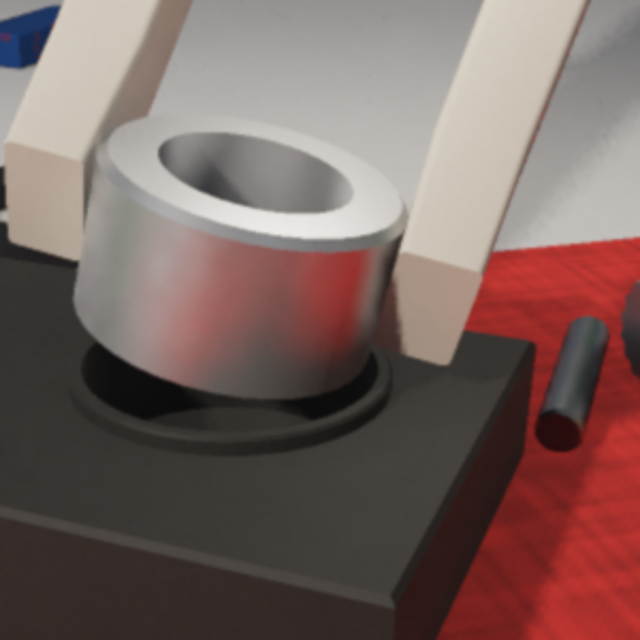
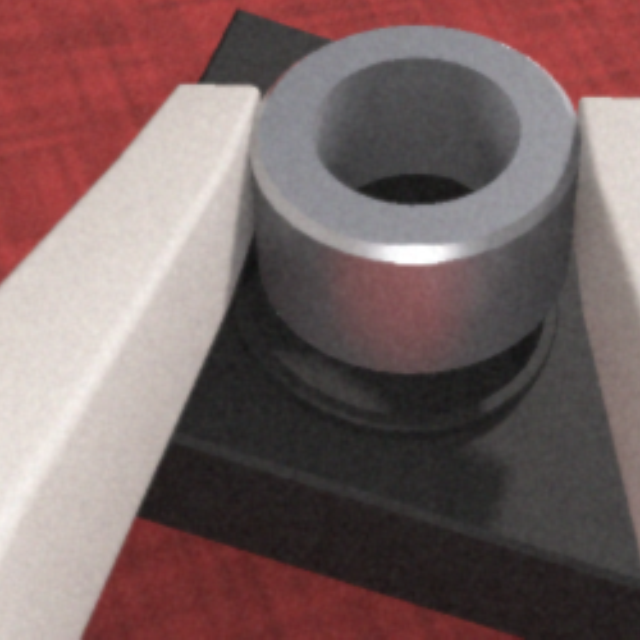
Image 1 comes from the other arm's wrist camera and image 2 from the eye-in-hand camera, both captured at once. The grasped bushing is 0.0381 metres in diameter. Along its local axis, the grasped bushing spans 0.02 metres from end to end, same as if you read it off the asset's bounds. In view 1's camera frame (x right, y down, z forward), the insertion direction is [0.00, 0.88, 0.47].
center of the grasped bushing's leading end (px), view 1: [222, 318]
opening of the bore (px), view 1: [229, 363]
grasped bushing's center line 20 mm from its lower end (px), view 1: [256, 171]
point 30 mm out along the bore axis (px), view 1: [230, 134]
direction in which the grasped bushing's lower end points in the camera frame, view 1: [-0.20, 0.82, 0.53]
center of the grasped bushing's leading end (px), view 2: [415, 244]
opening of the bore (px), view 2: [397, 279]
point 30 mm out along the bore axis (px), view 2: [453, 118]
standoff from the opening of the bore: 6.5 mm
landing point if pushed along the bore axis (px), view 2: [404, 276]
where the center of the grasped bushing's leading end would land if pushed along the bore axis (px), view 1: [222, 364]
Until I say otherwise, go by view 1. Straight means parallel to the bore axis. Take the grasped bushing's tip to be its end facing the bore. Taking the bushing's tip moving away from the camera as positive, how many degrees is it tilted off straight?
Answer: 4.4°
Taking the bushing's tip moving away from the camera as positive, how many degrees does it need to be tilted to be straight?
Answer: -4.4°
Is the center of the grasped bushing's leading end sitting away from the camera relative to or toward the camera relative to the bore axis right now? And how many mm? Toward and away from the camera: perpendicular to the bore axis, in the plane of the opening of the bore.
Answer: toward, 0.5 mm
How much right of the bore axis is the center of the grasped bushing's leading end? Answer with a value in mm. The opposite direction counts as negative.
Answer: -0.9
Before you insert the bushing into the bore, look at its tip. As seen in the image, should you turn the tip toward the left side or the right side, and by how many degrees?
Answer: The right side, 11.6 degrees
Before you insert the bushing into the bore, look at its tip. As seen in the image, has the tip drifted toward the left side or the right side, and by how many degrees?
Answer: The left side, 11.6 degrees
